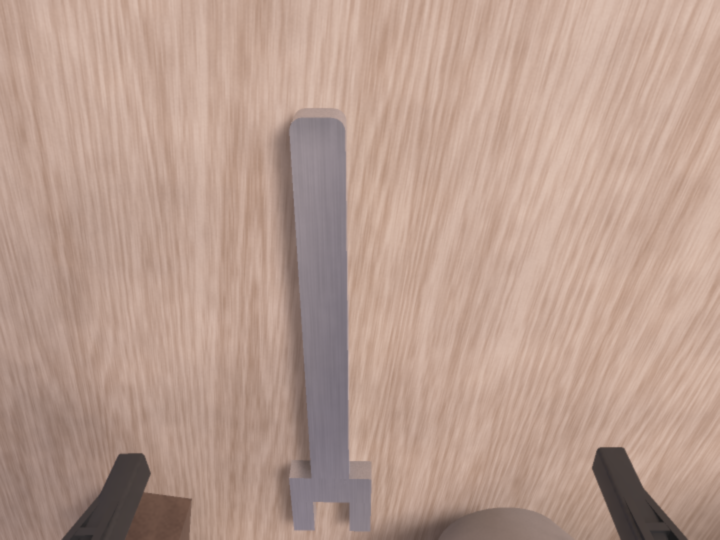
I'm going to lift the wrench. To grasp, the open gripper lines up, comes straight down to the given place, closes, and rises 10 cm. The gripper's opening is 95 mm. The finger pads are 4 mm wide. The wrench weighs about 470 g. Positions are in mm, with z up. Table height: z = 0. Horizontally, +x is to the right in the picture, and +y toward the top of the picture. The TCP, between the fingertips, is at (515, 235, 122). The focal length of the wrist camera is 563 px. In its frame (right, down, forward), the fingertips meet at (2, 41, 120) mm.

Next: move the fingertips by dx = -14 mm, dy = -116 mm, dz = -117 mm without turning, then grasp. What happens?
It's held firmly, and lifts cleanly.

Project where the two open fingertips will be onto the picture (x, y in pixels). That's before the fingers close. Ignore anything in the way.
(245, 427) and (435, 424)

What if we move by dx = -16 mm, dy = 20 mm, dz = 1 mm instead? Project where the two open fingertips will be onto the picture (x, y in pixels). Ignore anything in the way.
(44, 399) and (532, 391)

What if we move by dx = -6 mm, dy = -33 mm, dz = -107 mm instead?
(237, 301) and (471, 296)

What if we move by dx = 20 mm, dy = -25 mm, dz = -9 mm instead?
(260, 503) and (641, 499)
